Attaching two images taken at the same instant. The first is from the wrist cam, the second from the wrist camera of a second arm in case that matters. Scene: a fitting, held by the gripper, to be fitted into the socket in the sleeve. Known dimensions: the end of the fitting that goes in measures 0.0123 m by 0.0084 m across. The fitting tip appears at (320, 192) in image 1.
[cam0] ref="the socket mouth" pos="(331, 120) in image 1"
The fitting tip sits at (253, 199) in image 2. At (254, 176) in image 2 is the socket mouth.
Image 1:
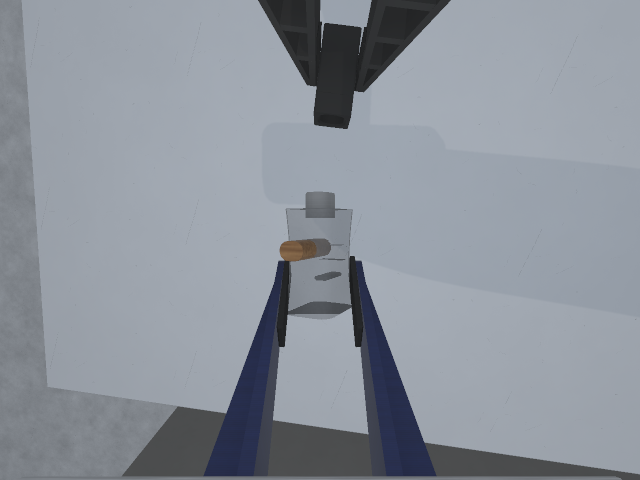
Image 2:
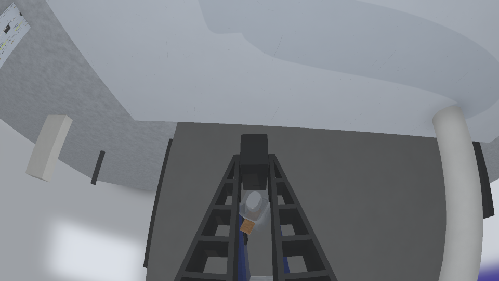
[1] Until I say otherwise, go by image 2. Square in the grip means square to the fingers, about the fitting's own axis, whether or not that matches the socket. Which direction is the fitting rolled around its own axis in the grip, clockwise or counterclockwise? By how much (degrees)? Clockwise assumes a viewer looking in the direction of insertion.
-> 27° counterclockwise

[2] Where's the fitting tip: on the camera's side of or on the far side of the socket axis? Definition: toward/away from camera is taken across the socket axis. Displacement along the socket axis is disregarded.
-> Camera's side

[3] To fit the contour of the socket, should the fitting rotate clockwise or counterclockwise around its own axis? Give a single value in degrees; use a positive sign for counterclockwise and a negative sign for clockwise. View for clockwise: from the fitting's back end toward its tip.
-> -27

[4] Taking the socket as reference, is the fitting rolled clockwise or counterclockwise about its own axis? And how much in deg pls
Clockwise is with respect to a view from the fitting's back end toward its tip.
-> 27° counterclockwise

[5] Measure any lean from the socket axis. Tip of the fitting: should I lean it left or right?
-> Right.

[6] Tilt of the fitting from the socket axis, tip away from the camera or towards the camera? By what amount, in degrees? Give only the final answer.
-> 1° towards
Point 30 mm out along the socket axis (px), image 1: (321, 205)
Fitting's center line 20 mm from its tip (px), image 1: (320, 250)
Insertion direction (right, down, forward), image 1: [0.12, -0.99, -0.04]
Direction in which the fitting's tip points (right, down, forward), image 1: [0.00, -1.00, -0.05]
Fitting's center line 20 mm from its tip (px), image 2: (257, 208)
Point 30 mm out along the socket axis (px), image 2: (254, 196)
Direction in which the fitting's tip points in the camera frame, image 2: [-0.14, -0.56, -0.82]
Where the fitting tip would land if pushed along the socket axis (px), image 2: (253, 183)
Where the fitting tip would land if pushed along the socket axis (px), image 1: (329, 117)

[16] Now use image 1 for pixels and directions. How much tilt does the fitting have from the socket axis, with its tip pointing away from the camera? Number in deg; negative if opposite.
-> -1

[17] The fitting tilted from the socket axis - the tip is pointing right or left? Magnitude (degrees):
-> 7° left

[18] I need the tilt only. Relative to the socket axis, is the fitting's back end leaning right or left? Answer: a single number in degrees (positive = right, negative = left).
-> 7
